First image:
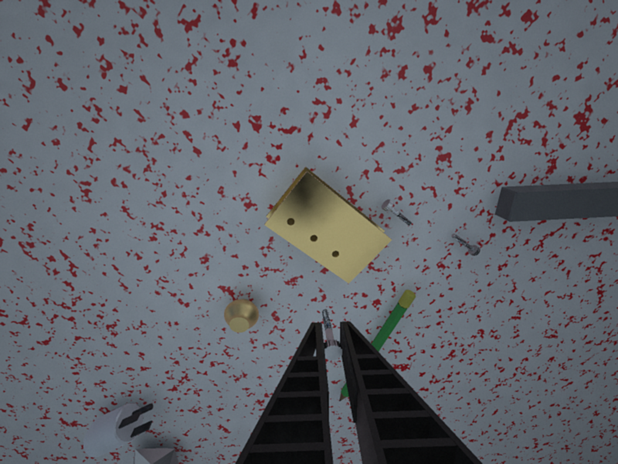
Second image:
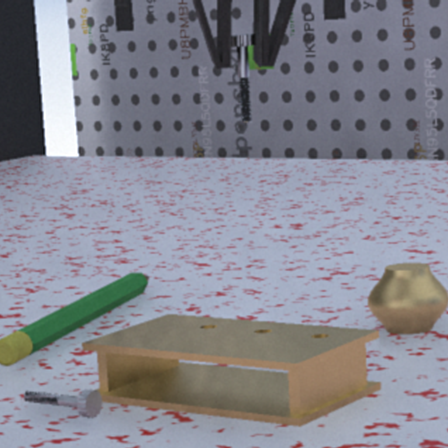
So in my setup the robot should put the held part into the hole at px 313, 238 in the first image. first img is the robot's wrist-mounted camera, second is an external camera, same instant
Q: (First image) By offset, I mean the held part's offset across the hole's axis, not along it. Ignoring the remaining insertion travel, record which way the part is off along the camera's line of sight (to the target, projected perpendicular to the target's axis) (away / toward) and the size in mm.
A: Away, 9.9 mm
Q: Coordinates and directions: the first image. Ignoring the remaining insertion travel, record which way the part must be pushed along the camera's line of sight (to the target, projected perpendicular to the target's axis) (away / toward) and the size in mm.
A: Toward, 9.9 mm
